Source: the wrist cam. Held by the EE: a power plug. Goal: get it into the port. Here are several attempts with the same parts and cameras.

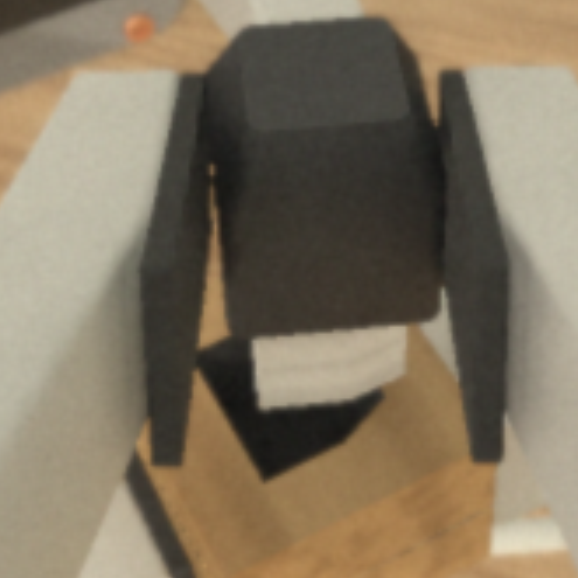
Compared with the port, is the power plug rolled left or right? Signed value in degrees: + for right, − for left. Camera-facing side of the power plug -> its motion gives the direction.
-22
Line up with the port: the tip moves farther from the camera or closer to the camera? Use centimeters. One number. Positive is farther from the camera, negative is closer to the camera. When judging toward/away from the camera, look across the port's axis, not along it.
-0.25
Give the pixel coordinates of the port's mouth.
[291, 384]
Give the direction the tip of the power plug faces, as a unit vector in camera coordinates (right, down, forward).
[0.01, 0.72, 0.69]

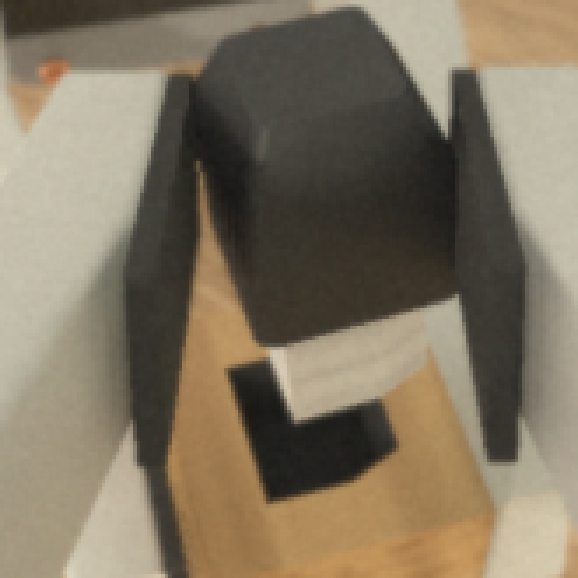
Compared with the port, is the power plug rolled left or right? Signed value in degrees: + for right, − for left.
0
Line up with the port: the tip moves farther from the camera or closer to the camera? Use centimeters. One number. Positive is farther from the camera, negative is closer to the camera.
-0.06
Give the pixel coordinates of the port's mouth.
[314, 417]
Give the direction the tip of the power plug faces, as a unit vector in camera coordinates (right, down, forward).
[0.08, 0.75, 0.66]
